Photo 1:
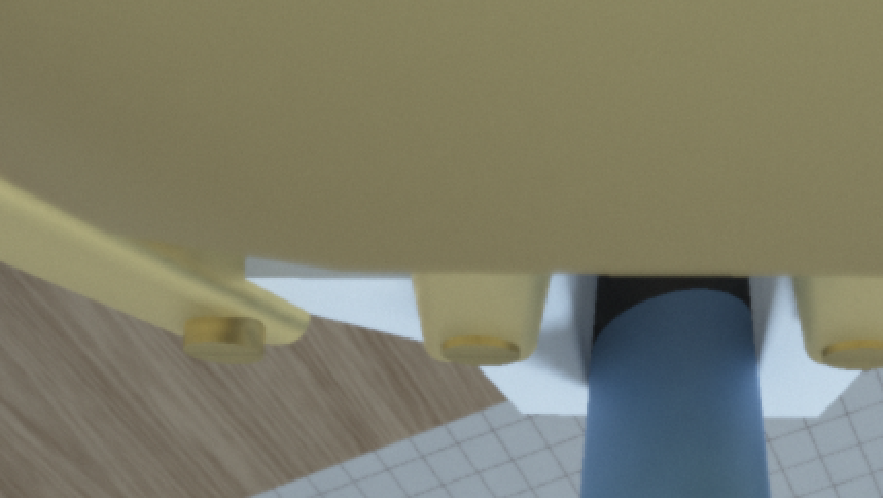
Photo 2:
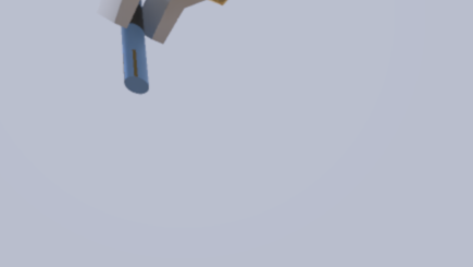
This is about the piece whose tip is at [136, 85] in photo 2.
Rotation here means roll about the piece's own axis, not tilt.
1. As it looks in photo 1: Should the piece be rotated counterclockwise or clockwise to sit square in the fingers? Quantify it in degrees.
Clockwise, 24.4°
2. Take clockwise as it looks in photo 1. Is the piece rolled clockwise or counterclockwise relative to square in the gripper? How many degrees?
Counterclockwise, 24.4°
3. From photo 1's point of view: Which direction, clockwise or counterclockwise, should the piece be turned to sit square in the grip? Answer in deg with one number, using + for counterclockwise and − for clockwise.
-24.4
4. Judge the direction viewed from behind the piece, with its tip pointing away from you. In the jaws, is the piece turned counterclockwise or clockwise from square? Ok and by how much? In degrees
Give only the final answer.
Counterclockwise, 24.4°
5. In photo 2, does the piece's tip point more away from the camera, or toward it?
Toward
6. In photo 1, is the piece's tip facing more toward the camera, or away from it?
Away
